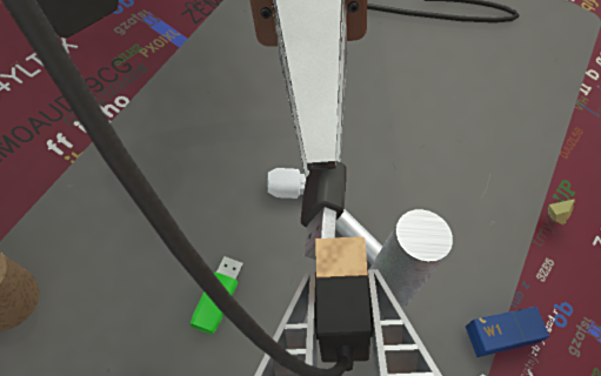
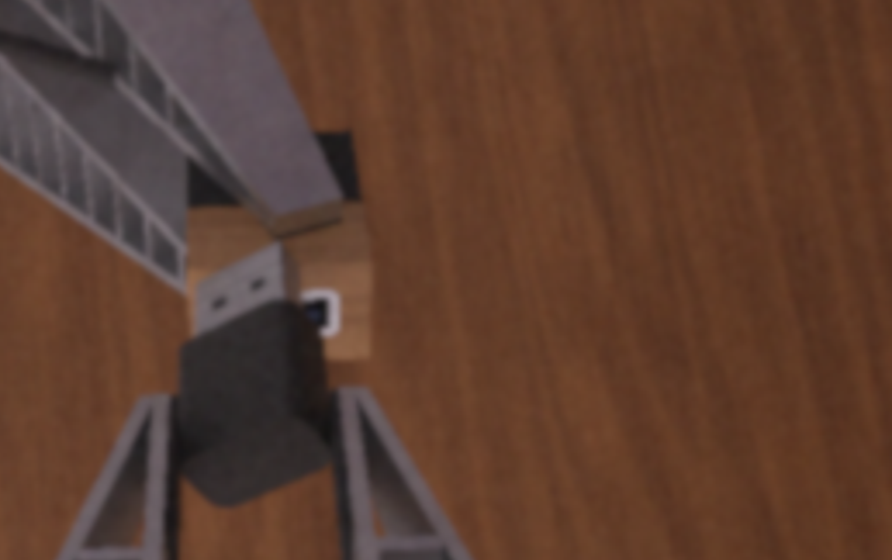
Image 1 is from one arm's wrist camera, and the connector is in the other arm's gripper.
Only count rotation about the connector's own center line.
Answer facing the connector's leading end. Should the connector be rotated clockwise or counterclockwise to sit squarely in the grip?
counterclockwise
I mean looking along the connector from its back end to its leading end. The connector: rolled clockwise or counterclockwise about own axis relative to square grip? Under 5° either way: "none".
counterclockwise
